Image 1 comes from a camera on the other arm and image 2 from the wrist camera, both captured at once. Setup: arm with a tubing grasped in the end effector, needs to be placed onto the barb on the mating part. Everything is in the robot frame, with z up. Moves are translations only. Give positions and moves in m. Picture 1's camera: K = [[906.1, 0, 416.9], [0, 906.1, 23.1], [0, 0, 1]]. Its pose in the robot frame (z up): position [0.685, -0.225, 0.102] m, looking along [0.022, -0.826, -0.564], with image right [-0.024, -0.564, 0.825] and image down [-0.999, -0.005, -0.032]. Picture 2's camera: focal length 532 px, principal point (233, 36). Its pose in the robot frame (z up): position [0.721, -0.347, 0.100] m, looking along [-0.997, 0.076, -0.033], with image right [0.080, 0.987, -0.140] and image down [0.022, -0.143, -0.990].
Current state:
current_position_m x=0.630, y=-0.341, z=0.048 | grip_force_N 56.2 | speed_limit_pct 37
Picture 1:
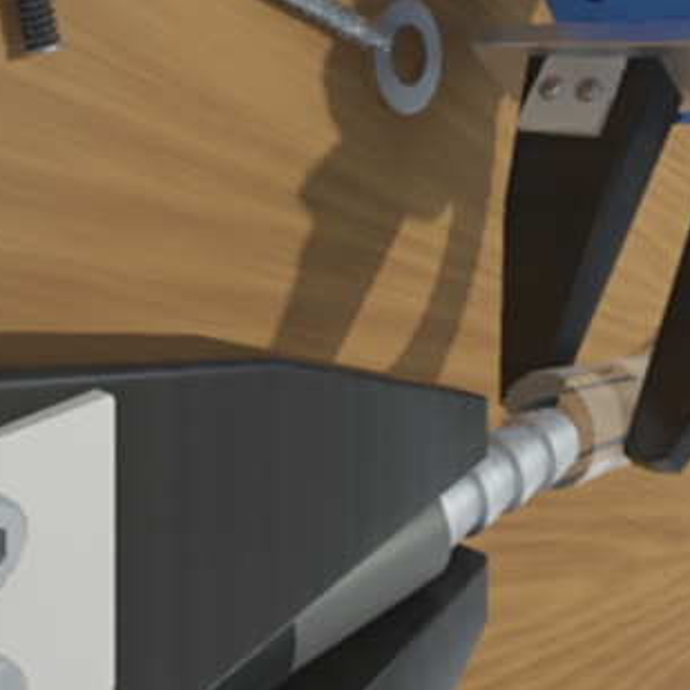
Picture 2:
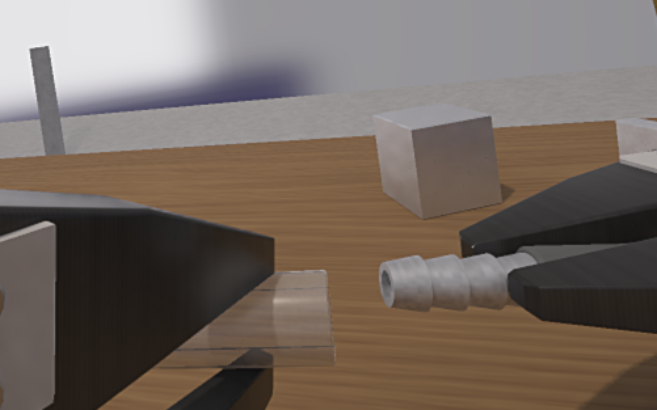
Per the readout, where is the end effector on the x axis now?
0.630 m
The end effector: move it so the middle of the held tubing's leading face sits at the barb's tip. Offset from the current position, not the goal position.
x=0.004, y=0.009, z=0.006
